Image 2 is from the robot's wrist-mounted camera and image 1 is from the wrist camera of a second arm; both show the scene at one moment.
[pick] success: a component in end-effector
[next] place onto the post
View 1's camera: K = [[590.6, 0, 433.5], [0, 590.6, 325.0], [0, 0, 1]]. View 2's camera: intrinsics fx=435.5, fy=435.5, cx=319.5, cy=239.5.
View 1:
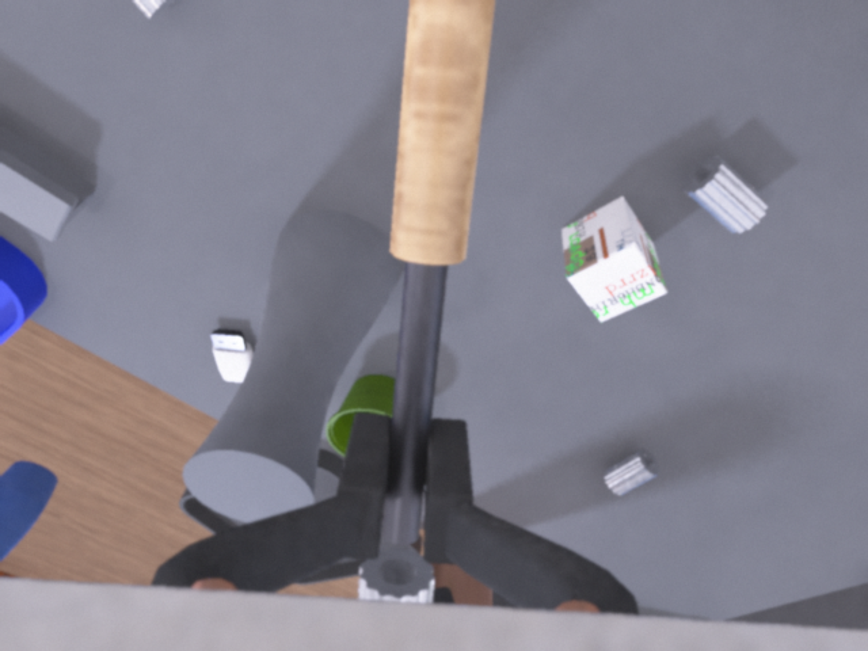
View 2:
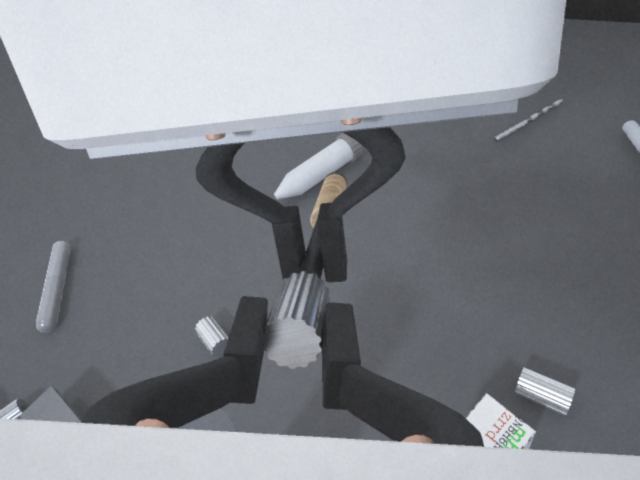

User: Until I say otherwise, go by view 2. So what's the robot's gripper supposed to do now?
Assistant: It's lined up and straight, so push it straight on.
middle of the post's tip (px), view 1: (400, 532)
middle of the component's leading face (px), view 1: (397, 571)
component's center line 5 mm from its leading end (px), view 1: (395, 593)
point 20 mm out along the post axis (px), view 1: (392, 620)
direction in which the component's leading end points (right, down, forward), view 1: [0.10, -0.96, -0.28]
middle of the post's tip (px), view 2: (308, 280)
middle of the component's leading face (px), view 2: (304, 294)
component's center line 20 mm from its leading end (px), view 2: (293, 335)
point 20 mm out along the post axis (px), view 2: (298, 316)
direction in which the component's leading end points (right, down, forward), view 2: [0.11, -0.38, 0.92]
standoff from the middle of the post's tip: 9 mm
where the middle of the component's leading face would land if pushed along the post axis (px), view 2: (308, 280)
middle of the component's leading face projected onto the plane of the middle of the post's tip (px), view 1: (401, 533)
